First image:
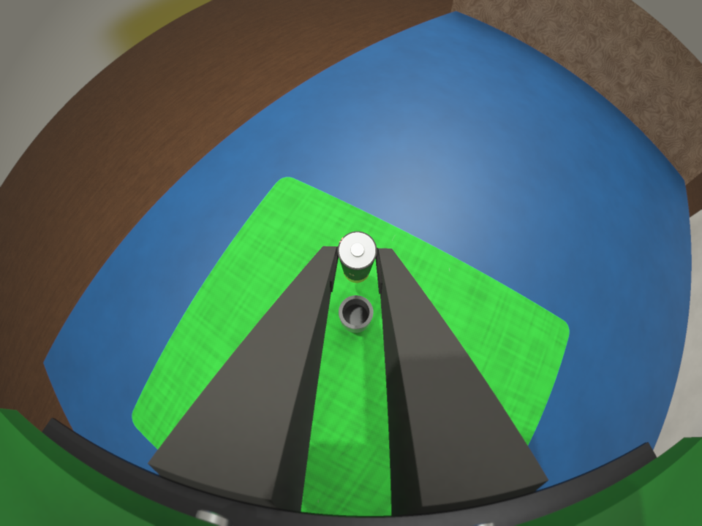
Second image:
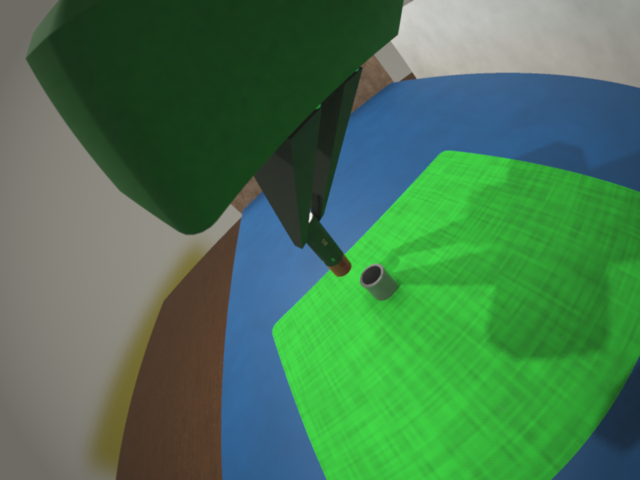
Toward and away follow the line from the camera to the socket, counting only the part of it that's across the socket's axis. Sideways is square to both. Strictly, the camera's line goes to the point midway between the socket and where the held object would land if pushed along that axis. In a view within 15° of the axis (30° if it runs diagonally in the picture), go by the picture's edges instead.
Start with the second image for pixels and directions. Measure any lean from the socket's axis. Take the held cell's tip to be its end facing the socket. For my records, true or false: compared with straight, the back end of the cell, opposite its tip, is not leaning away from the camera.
True

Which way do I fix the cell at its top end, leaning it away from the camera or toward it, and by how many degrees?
Away from the camera, 9°

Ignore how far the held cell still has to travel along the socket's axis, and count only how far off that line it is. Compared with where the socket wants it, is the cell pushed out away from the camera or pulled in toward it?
Pushed out

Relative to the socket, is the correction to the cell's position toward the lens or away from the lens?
Toward the lens
